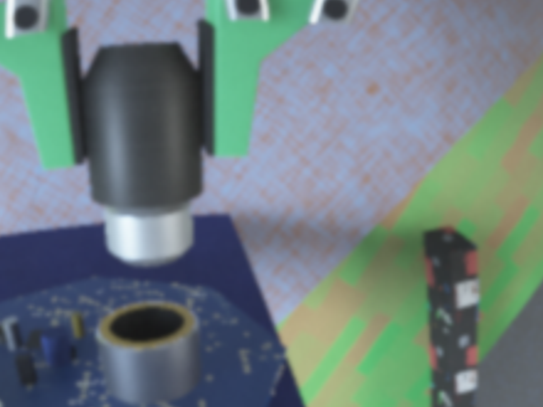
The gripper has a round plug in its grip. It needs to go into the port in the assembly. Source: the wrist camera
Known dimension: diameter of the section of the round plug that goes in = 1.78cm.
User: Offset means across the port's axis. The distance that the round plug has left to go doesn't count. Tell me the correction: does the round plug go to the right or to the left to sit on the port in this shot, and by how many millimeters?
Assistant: To the left, 2.5 millimeters

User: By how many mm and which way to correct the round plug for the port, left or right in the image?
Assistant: 2.5 mm left

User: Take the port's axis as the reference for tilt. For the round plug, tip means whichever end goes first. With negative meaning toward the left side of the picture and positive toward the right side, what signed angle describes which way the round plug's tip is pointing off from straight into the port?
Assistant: -2°

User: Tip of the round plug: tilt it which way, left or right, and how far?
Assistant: 2° to the right

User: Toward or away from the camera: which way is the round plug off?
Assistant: Toward the camera
